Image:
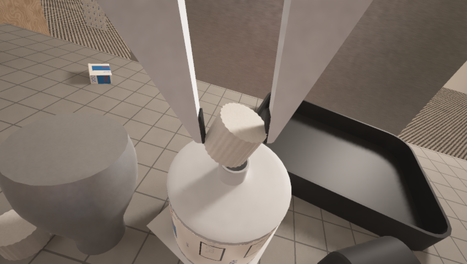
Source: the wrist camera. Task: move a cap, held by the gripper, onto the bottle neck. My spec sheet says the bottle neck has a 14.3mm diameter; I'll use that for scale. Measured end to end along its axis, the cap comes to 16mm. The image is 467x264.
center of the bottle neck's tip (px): [234, 160]
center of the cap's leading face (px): [226, 147]
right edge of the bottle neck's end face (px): [250, 163]
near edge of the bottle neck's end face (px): [232, 173]
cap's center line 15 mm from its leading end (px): [242, 124]
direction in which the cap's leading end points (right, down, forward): [-0.45, 0.63, 0.63]
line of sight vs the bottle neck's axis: 38 degrees
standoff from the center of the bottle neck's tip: 8.8 mm
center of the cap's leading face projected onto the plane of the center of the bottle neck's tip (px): [223, 159]
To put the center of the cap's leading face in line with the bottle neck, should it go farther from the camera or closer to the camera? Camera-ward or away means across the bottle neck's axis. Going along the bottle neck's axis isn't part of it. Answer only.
farther
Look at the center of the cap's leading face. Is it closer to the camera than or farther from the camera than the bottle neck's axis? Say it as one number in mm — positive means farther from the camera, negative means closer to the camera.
-0.9
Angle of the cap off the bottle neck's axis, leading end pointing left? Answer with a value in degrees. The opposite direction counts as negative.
+18
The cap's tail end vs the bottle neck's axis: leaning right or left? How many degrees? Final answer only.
right, 18 degrees
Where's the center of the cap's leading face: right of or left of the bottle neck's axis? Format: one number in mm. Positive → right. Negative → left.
-5.0
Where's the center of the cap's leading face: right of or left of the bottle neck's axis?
left
